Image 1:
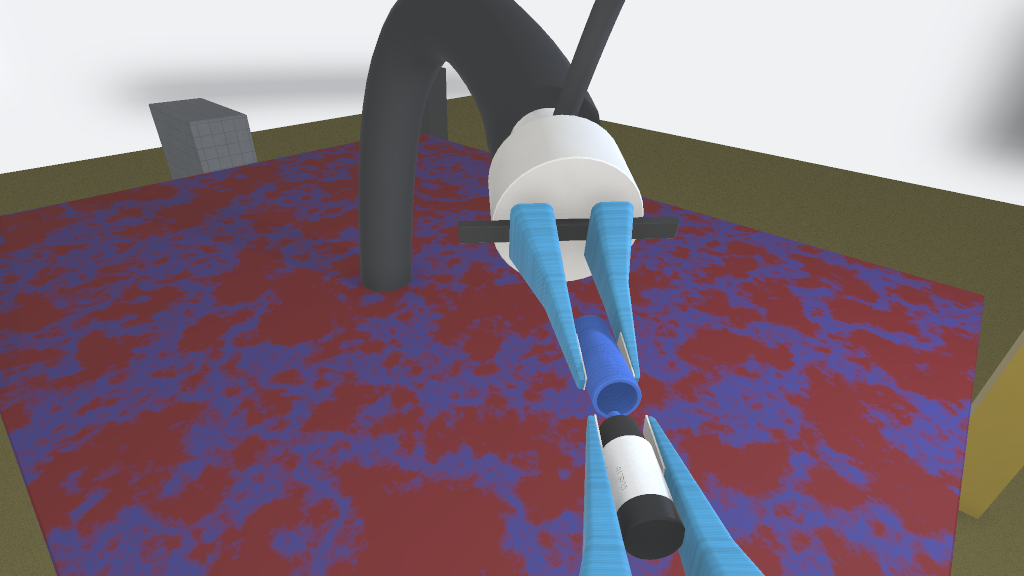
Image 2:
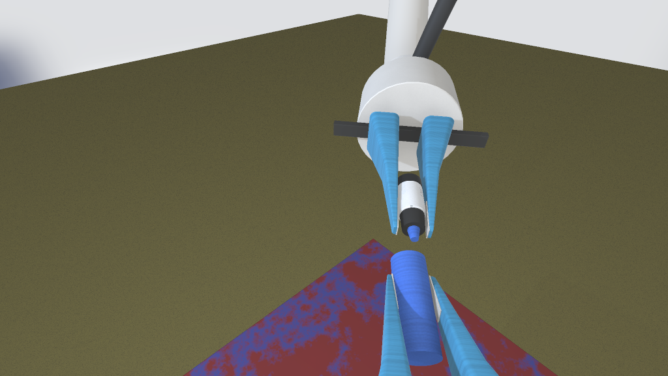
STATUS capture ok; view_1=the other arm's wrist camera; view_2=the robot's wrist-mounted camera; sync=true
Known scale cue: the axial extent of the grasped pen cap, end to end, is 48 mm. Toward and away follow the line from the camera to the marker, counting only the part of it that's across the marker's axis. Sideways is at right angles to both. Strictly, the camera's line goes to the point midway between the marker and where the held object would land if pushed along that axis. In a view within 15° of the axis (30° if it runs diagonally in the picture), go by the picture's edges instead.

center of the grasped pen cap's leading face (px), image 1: (617, 399)
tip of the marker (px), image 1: (613, 415)
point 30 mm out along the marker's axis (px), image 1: (596, 363)
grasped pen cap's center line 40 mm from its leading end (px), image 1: (592, 342)
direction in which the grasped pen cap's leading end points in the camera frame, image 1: [0.06, 0.42, -0.90]
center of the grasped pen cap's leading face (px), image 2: (407, 259)
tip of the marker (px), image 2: (414, 239)
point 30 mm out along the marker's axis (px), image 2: (420, 289)
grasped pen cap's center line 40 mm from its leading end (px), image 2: (418, 338)
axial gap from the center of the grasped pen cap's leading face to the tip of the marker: 11.7 mm
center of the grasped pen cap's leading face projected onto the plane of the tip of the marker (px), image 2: (406, 241)
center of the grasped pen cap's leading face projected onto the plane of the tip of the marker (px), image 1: (625, 421)
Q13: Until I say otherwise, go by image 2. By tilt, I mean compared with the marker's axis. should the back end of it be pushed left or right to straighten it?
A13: left
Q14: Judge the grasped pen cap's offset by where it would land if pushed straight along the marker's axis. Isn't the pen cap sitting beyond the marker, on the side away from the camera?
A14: Yes
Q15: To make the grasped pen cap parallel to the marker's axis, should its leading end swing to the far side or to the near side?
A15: far side
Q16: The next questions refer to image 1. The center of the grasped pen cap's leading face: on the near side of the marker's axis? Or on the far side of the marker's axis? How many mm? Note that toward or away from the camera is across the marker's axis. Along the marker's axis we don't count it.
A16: far side, 3.9 mm
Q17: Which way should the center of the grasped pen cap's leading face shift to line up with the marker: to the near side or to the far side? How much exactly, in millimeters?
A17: near side, 3.9 mm
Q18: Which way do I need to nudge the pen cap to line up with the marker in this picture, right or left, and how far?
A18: Left, 3.0 mm
